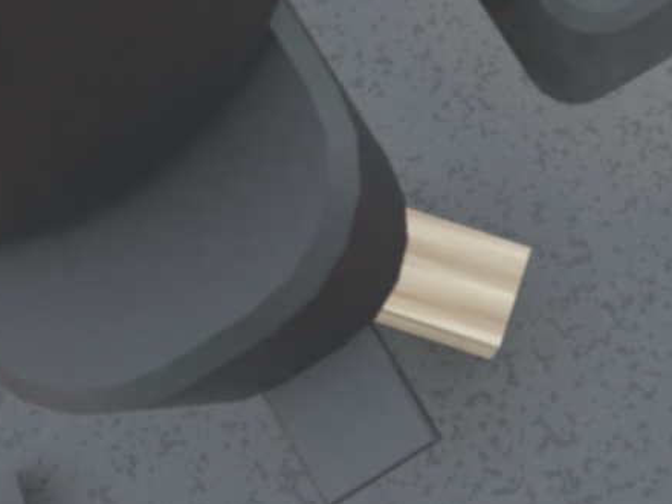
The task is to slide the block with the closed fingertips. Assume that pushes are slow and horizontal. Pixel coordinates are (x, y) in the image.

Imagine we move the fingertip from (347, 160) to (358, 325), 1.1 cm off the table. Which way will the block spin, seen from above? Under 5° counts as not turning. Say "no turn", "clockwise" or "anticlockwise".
anticlockwise
